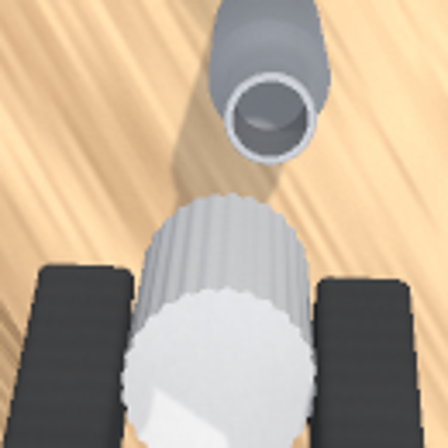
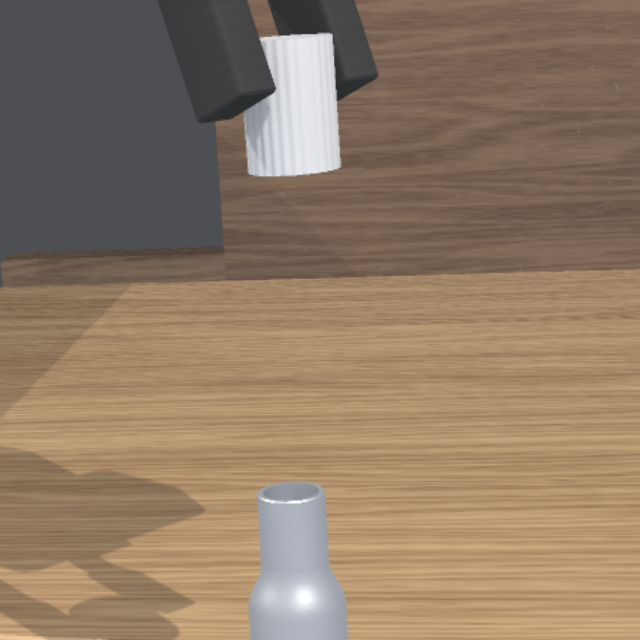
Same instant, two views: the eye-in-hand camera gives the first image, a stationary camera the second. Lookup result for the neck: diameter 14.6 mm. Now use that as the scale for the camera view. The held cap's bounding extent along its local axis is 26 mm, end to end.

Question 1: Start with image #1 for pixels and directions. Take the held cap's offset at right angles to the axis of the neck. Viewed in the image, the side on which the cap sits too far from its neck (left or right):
Left

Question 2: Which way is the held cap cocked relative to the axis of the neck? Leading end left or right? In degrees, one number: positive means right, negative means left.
0.1
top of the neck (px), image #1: (270, 118)
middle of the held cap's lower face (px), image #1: (225, 275)
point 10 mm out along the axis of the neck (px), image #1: (270, 137)
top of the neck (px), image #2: (290, 491)
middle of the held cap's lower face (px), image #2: (294, 169)
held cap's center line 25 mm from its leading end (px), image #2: (285, 42)
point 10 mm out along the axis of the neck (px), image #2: (288, 446)
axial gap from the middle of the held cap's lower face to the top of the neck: 67 mm
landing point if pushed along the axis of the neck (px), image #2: (311, 485)
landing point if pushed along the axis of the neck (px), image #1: (234, 115)

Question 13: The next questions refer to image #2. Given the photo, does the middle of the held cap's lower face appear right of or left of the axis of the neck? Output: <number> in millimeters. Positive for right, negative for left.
4

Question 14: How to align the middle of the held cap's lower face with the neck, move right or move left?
left

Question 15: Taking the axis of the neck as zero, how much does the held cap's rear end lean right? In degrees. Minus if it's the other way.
-1.1
